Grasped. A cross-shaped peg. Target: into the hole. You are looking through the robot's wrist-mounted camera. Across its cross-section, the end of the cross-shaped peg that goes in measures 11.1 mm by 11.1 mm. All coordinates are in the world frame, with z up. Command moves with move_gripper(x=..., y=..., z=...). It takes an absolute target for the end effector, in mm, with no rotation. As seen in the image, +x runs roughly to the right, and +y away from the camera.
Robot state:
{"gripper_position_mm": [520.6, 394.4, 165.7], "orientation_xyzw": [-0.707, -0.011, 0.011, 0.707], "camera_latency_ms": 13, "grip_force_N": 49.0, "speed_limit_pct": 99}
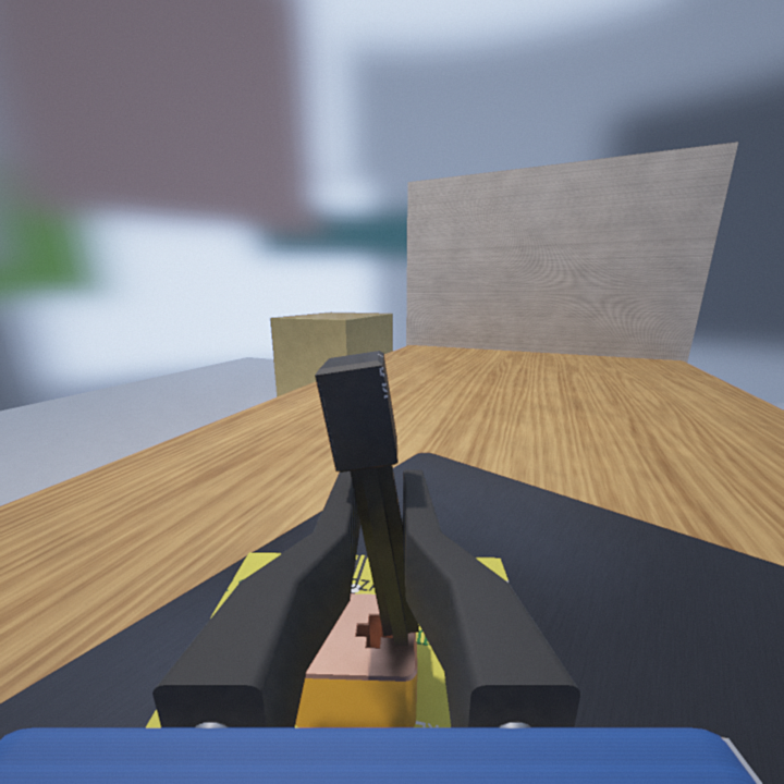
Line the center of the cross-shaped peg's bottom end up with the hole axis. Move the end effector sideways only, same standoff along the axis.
move_gripper(x=512.1, y=395.5, z=165.7)
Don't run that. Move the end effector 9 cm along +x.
move_gripper(x=610.6, y=394.4, z=165.7)
